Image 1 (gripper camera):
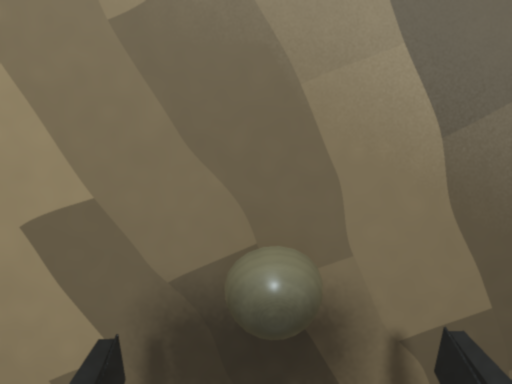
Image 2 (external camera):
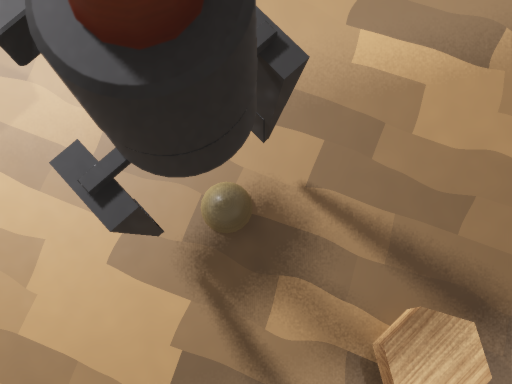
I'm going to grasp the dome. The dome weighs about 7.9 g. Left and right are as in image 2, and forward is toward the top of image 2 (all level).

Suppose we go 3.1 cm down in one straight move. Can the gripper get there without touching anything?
Yes
